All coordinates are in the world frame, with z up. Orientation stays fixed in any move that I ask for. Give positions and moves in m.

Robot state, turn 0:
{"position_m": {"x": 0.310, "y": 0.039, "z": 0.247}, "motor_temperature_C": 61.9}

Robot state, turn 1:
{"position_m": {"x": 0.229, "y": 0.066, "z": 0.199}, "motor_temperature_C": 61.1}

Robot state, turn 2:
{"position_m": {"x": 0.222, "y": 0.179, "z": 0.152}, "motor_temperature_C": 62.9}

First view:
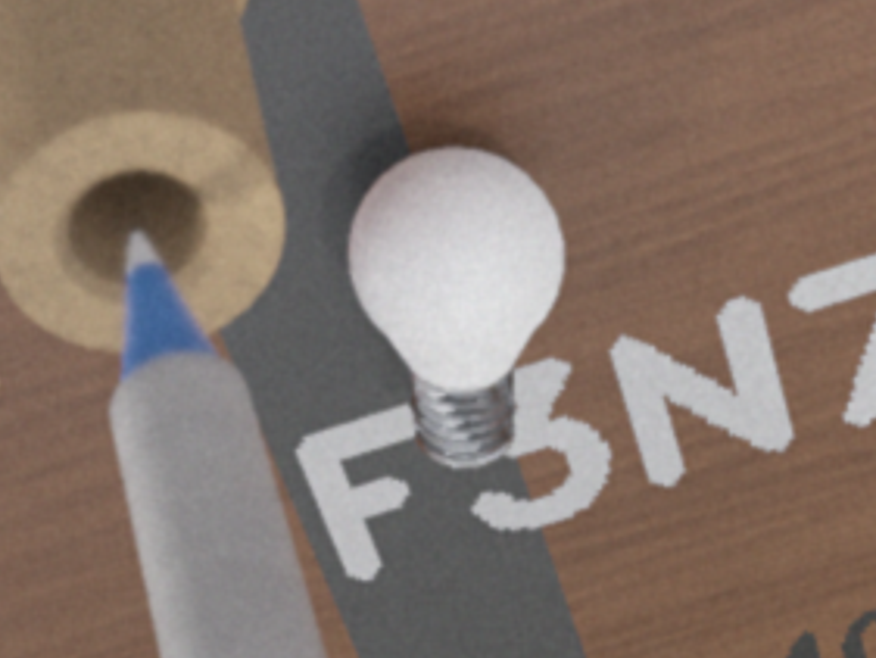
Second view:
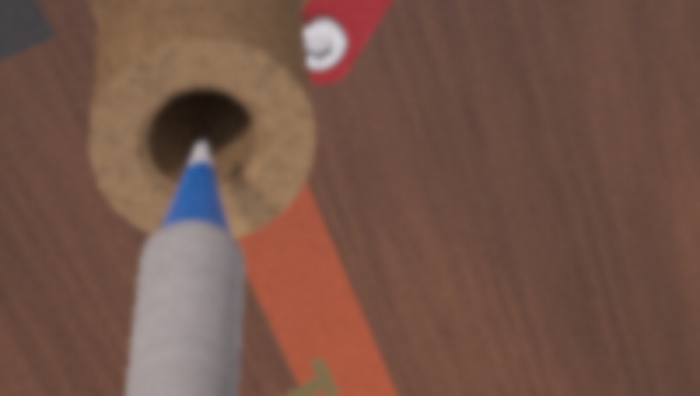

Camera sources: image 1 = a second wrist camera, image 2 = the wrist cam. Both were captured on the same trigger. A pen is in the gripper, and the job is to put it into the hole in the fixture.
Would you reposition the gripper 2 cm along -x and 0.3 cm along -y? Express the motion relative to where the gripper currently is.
{"x": -0.020, "y": -0.003, "z": 0.000}
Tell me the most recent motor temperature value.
62.9 C
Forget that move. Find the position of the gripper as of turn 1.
{"x": 0.229, "y": 0.066, "z": 0.199}
